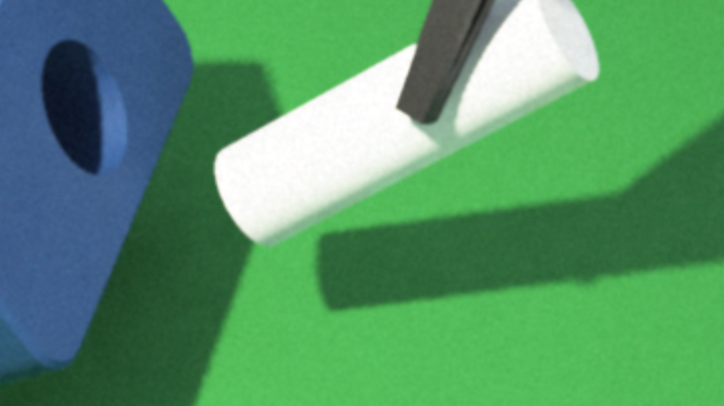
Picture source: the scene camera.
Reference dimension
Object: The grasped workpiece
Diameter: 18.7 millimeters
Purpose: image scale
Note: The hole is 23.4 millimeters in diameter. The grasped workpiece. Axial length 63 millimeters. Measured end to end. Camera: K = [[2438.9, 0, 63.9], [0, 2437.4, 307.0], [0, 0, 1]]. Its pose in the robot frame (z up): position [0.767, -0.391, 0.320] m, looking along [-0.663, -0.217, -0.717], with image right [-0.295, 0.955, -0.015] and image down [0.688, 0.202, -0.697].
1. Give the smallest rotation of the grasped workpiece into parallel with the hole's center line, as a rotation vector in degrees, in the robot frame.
[-6, 5, -8]
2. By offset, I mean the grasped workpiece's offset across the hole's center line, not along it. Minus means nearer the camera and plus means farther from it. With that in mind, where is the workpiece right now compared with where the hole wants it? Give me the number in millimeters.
+24.7 mm
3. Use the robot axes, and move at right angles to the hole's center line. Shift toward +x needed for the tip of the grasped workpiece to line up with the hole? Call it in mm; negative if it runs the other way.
8.6
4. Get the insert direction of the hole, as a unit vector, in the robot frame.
[0.00, -0.83, -0.55]
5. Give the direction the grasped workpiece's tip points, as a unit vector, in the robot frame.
[0.16, -0.75, -0.64]
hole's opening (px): (85, 107)
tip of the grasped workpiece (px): (249, 197)
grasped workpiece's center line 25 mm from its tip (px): (368, 133)
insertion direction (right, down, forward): [-0.79, 0.22, 0.58]
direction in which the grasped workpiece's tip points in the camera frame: [-0.76, 0.40, 0.51]
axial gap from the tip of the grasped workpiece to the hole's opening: 10.5 mm
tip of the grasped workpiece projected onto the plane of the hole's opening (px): (199, 212)
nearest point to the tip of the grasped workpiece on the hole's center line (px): (135, 90)
